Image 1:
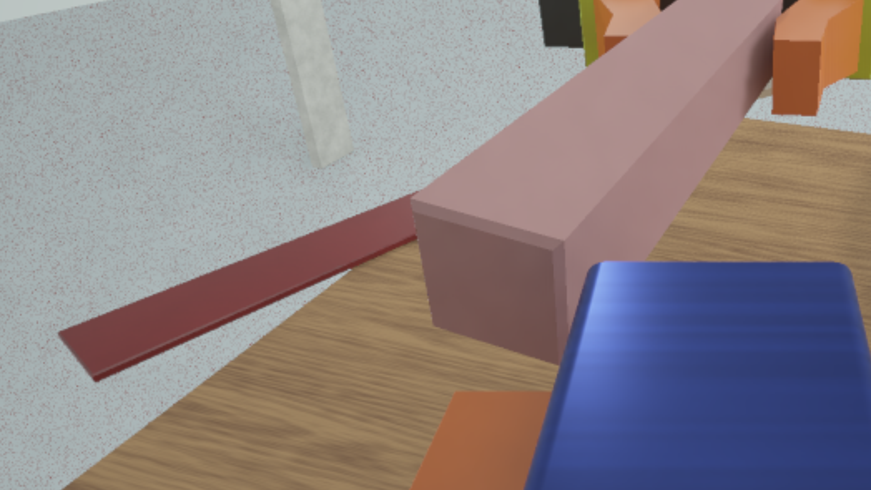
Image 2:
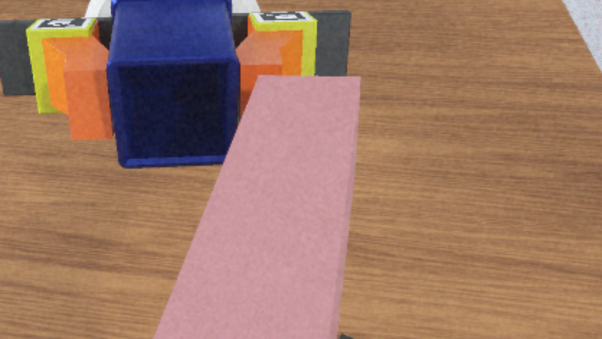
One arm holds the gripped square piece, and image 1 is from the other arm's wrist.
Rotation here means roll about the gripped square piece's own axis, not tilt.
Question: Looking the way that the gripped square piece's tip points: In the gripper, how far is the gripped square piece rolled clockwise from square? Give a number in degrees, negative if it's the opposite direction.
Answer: -5
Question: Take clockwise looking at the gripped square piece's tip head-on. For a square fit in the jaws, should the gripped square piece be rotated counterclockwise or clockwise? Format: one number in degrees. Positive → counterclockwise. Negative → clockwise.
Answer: 5
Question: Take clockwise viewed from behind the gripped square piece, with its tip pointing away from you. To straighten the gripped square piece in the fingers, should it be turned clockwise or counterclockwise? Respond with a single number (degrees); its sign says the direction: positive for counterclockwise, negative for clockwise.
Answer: -5
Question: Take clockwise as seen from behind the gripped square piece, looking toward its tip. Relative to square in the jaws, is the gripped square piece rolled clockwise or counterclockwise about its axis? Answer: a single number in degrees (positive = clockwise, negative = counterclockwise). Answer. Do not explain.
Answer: -5
